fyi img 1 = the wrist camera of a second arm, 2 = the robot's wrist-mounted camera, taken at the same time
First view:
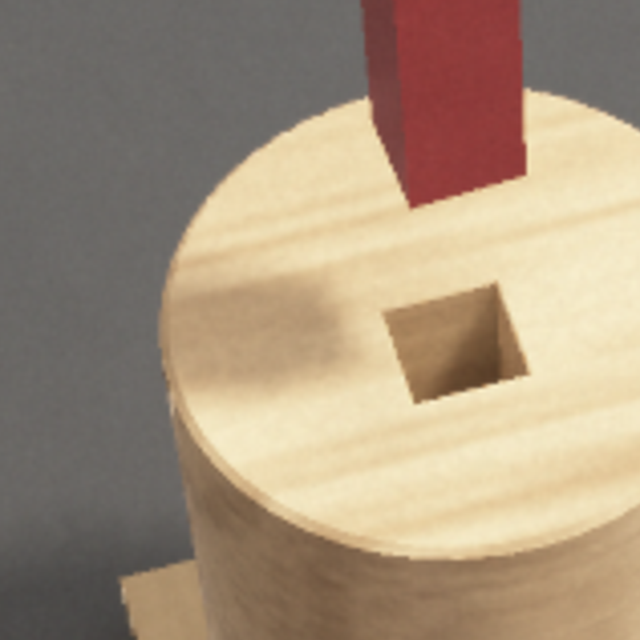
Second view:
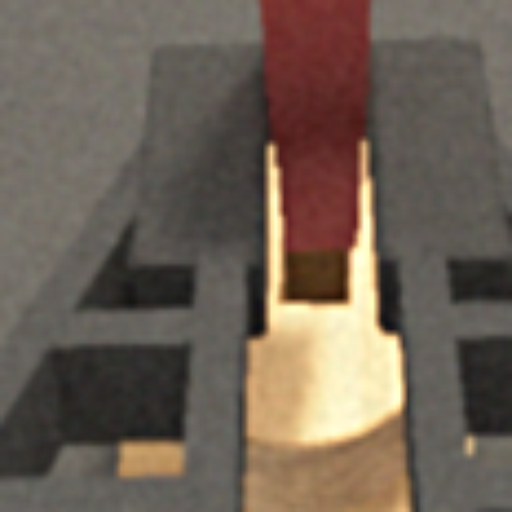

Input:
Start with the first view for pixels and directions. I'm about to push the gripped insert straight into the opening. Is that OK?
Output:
Not yet. Turn the gripped insert 2.8° clockwise, as seen from its tail end. Then push it straight in.
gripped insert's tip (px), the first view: [448, 150]
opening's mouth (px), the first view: [455, 342]
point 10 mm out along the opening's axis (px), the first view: [448, 250]
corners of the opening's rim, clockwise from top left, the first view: [381, 310], [495, 282], [529, 373], [413, 403]
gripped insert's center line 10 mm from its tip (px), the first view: [442, 45]
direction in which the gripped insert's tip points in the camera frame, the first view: [-0.01, 0.58, 0.81]
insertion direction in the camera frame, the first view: [-0.01, 0.58, 0.81]
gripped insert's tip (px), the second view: [320, 212]
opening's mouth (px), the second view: [315, 269]
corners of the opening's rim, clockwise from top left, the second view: [280, 232], [352, 234], [351, 306], [278, 304]
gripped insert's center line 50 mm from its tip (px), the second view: [316, 22]
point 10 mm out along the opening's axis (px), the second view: [315, 244]
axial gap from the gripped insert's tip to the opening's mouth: 21 mm
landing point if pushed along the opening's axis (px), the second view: [320, 266]
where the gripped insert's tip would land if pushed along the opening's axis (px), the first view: [462, 347]
